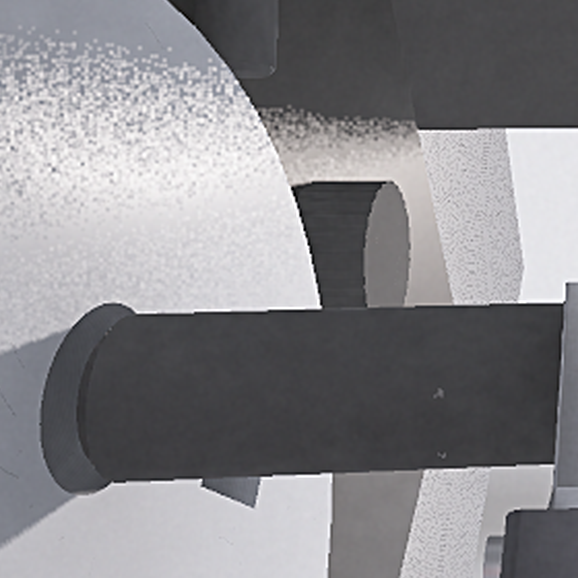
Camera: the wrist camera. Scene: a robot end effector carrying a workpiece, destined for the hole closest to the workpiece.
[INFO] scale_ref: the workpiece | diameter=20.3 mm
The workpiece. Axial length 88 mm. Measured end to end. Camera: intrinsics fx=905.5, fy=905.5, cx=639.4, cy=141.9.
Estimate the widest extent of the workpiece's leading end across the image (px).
136 px

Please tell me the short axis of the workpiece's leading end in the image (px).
63 px

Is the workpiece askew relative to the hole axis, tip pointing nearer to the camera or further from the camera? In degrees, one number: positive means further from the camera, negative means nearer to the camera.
-6

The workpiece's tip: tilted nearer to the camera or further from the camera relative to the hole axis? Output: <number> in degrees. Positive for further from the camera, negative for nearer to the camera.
-6

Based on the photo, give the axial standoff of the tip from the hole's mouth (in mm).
1.0 mm

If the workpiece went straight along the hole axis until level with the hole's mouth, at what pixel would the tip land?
(103,396)

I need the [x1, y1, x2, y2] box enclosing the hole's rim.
[40, 302, 154, 495]

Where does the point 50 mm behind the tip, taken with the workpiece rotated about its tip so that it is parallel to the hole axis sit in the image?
(511,398)

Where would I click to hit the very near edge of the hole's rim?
(42,396)

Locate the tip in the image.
(111,396)

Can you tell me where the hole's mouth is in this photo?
(103,396)

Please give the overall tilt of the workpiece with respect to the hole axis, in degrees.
6°
